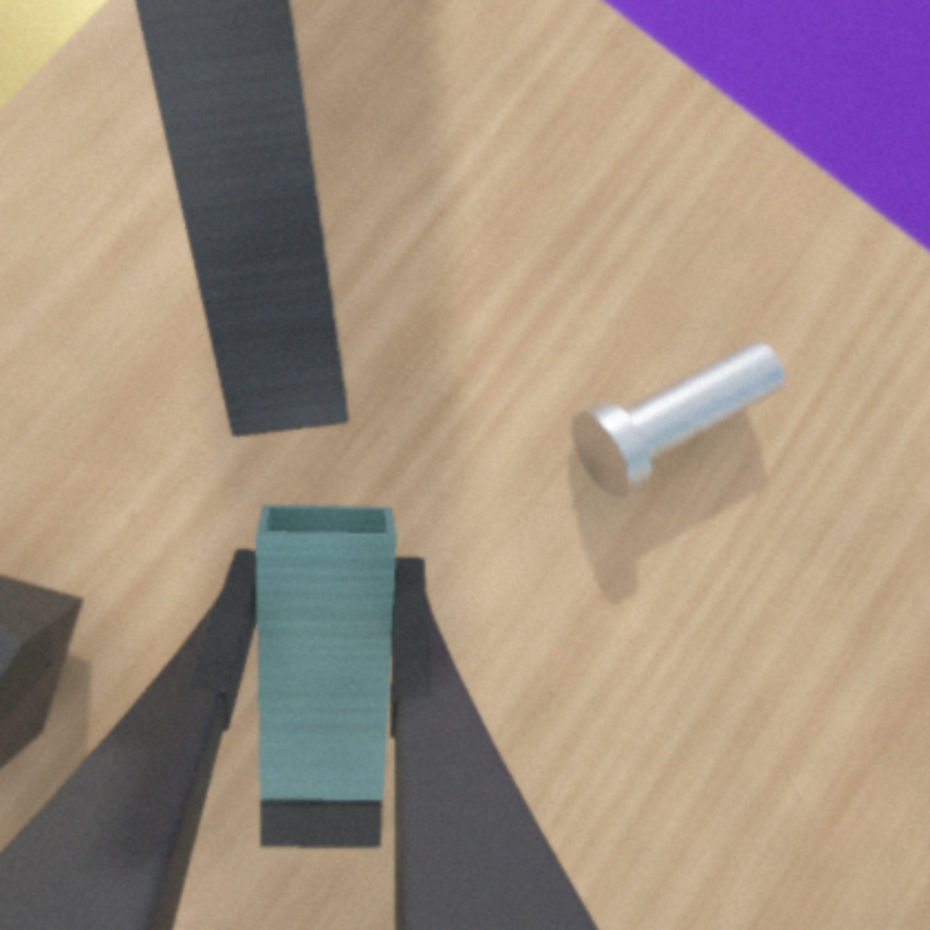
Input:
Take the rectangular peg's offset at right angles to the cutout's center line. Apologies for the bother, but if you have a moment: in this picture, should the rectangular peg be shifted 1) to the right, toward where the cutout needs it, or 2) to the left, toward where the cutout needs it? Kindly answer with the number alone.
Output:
1
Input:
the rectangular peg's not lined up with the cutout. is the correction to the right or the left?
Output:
to the right
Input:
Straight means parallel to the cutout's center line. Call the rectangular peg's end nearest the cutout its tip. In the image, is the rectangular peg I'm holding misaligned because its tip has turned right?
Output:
Yes
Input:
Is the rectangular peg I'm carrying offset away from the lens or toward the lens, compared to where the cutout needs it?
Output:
It's offset away from the lens.
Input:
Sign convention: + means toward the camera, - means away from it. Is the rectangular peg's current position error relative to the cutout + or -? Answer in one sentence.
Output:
The error is -.
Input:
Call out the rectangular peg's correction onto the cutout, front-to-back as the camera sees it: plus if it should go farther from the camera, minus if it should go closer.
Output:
-8.4 mm
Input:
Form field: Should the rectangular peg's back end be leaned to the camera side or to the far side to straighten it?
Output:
The back end should be leaned 9.2° to the far side.
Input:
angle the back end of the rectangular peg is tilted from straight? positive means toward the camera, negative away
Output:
+9.2°
